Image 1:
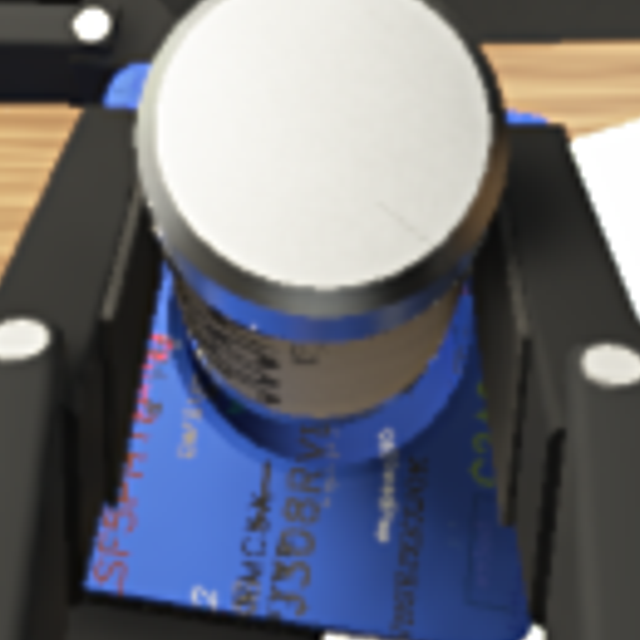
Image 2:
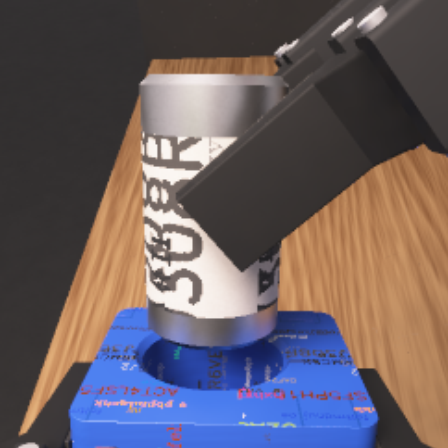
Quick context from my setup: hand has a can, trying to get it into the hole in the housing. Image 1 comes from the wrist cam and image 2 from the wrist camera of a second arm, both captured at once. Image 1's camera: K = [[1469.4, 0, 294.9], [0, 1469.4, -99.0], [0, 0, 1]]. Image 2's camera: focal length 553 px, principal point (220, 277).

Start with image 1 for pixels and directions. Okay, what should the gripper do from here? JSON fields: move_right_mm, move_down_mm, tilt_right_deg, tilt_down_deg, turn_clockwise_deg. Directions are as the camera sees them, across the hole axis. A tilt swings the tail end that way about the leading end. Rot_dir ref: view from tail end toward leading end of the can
{"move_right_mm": 1.4, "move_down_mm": 0.6, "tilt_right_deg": 0, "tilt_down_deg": 0, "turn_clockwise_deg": 0}
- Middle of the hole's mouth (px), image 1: (327, 309)
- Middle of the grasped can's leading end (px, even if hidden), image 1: (316, 289)
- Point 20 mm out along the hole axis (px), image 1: (329, 269)
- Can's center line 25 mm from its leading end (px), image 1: (318, 233)
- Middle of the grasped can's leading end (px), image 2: (212, 325)
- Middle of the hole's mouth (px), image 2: (213, 350)
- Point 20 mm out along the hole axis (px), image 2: (214, 279)
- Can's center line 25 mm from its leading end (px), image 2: (213, 231)
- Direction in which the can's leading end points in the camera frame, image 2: [-0.01, 0.95, 0.32]
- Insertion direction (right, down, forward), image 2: [-0.02, 0.95, 0.32]
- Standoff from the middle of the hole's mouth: 8 mm
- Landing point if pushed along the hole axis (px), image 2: (211, 353)
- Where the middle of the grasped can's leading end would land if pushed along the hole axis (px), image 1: (316, 304)
